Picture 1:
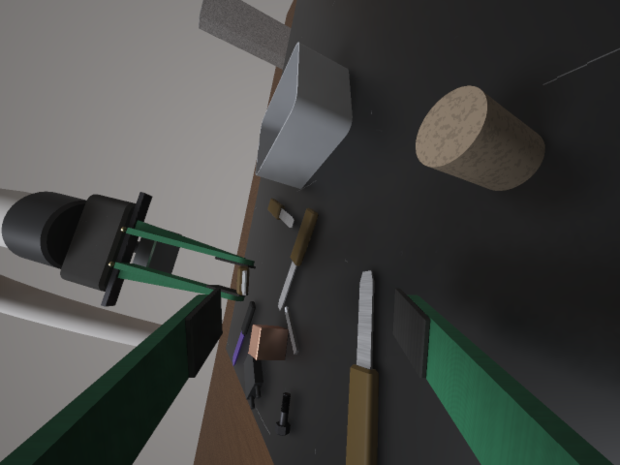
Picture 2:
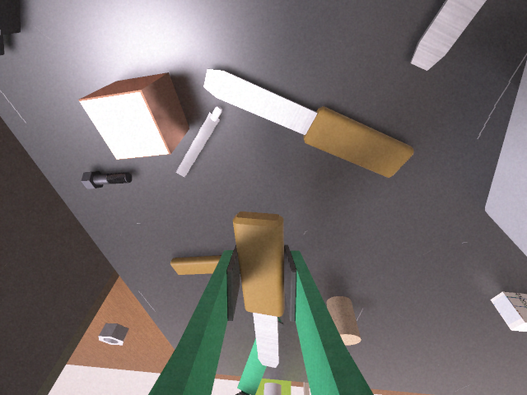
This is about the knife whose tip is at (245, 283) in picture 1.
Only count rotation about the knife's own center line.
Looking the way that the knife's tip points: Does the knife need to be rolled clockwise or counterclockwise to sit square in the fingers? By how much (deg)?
13 degrees counterclockwise
